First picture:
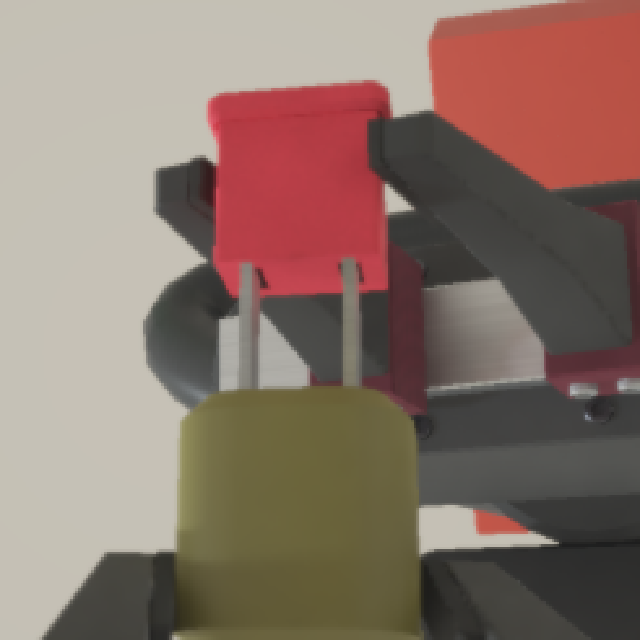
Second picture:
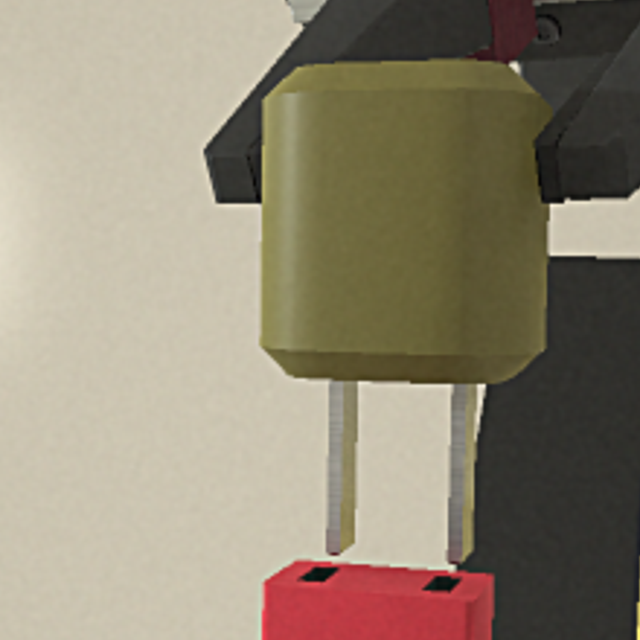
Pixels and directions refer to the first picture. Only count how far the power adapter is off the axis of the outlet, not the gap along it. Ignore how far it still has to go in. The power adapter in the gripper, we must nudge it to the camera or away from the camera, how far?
Away from the camera, 6.5 mm.
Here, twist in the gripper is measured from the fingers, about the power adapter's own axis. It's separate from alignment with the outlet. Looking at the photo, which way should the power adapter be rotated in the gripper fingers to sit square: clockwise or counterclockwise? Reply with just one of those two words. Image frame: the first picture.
clockwise
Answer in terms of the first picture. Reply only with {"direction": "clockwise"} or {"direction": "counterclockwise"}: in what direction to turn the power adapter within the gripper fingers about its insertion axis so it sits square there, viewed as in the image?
{"direction": "clockwise"}
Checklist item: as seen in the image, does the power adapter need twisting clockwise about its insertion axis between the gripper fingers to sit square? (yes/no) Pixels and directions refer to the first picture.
Yes
